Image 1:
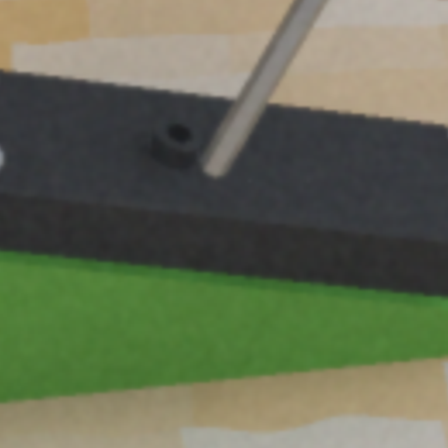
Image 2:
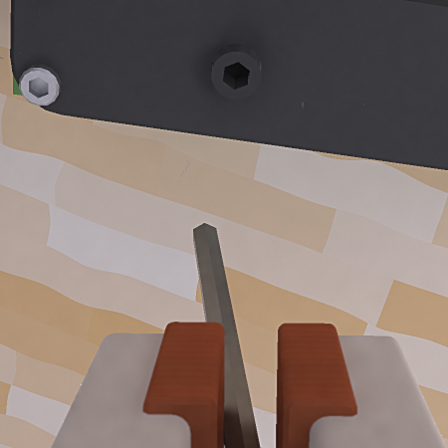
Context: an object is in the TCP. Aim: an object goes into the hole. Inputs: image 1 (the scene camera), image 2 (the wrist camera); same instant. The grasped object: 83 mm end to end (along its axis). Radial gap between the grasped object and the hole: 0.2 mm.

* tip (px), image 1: (212, 168)
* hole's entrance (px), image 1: (179, 133)
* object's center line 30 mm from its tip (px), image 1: (298, 22)
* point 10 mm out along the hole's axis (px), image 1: (196, 87)
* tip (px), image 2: (204, 233)
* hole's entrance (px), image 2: (236, 75)
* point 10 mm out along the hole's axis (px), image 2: (234, 97)
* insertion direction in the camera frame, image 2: [0.01, -0.49, 0.87]
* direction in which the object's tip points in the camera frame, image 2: [-0.14, -0.50, 0.85]
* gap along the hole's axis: 13.5 mm
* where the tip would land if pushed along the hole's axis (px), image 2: (208, 196)
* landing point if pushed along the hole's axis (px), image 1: (188, 231)
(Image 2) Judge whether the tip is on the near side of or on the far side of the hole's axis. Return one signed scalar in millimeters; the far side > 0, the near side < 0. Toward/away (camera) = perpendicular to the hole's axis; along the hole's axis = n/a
22.4
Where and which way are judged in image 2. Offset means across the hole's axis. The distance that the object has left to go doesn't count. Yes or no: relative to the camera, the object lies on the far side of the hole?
Yes
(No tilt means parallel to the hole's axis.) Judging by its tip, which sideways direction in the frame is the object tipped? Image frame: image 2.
Left
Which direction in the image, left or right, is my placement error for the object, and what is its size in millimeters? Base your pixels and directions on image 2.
Left, 2.6 mm
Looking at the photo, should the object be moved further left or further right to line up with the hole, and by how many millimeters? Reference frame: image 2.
Further right, 2.6 mm
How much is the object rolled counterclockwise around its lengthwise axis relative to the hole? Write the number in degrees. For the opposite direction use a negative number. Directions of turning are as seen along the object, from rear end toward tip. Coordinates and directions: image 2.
8
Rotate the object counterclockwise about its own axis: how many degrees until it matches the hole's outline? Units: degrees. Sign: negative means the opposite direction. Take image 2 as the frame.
-8
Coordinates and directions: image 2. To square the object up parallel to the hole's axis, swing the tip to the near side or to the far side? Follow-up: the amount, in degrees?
0°
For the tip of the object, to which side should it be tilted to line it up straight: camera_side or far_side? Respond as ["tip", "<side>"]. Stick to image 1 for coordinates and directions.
["tip", "far_side"]
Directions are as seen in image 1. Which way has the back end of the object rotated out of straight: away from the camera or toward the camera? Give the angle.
Away from the camera, 3°
